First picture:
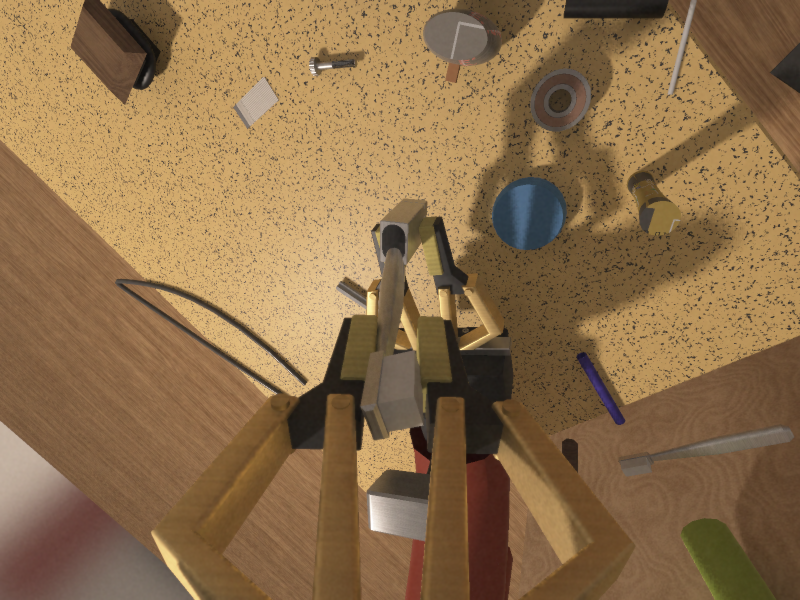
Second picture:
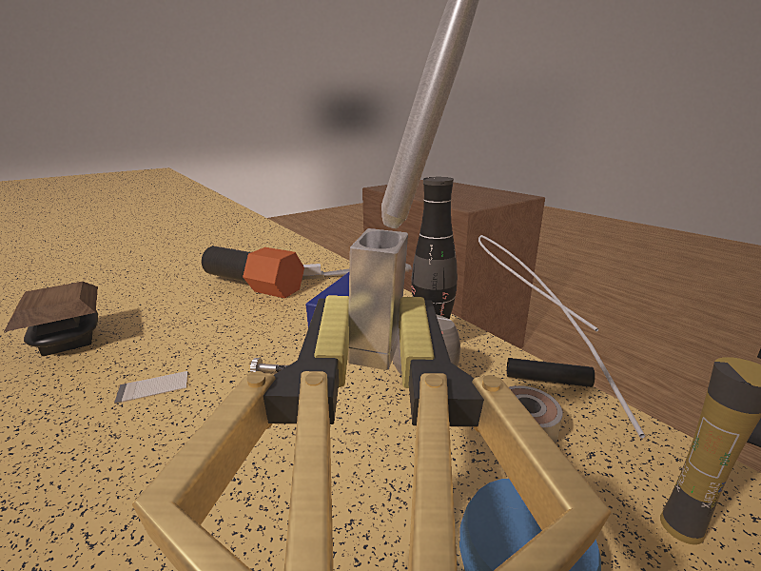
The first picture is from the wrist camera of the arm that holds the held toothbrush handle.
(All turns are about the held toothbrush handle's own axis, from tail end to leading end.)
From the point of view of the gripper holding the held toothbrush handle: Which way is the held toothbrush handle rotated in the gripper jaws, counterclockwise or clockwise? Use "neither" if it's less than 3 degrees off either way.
counterclockwise
